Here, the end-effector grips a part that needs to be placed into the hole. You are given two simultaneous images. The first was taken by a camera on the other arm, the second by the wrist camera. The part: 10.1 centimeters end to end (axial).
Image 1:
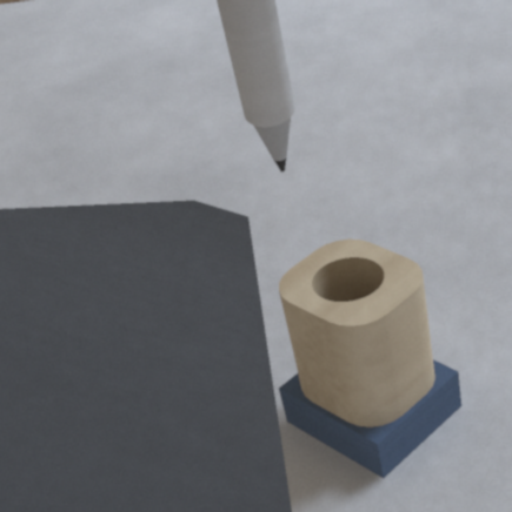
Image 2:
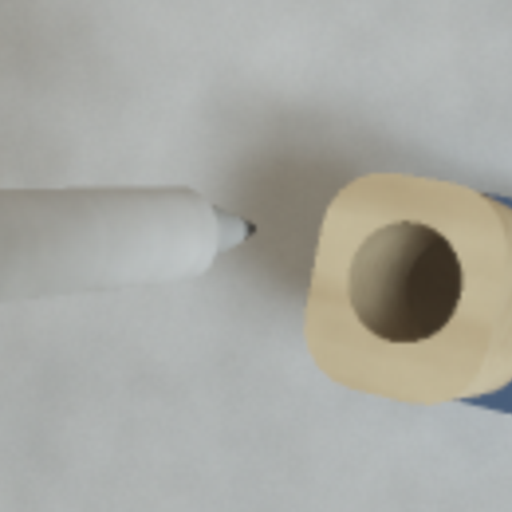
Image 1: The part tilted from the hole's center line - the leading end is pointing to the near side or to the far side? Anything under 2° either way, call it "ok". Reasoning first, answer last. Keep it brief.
Leading end at (282, 170)
30 mm back along its center line: (257, 55)
If it were straight, that would be at (255, 42)
The difference has a component of 10.8 px to the near side
At about 2.07 px/mm, that's 10.8 / 2.07 = 5.2 mm
Its back end leans asin(5.2 / 30) = 10° that way, so its leading end points to the far side
=> far side

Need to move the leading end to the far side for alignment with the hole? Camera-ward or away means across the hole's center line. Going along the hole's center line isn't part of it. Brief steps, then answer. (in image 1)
Image 1: leading end at (282, 170), hole at (348, 279)
Image 2: leading end at (252, 228), hole at (404, 282)
Let g be the gap along the axis, d the offset away from image 1's camera, and s the offset to the right in image 1
s ≈ -10.1 mm
In image 1 it looks 26.1 mm out along the axis: 0.8 g + 0.59 d + 0.01 s = 26.1
In image 2 it looks 19.8 mm out along the axis: 0.28 g - 0.65 d - 0.7 s = 19.8
Solving: g = 35.8 mm, d = -4.2 mm
=> yes

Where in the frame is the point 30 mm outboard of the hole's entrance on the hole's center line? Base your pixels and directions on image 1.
(329, 174)

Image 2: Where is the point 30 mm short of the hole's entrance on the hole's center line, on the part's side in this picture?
(338, 272)

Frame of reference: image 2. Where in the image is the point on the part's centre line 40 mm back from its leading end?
(45, 242)

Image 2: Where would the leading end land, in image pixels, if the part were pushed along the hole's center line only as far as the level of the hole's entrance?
(345, 247)

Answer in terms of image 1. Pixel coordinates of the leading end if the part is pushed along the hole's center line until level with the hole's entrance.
(309, 296)

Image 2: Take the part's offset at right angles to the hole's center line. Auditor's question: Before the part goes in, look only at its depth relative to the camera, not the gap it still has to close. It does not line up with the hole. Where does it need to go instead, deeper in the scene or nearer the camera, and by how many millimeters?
Nearer the camera, 10.3 mm
